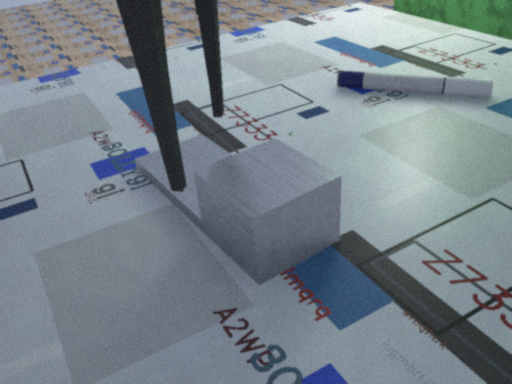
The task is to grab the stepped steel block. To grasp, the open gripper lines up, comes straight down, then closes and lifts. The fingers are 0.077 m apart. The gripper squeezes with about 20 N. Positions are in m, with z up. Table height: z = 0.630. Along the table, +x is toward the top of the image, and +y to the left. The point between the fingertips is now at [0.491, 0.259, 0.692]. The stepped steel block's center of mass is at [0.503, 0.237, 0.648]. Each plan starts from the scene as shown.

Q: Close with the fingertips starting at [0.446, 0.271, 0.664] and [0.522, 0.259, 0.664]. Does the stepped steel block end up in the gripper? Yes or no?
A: No

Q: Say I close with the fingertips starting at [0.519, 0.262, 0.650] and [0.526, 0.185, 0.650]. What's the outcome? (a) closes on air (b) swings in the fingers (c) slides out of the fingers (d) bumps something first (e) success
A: c

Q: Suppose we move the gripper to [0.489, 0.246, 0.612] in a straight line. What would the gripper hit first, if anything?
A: The stepped steel block

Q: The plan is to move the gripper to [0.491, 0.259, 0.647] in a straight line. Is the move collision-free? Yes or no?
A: Yes

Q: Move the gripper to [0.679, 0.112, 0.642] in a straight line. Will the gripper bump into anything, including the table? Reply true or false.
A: true
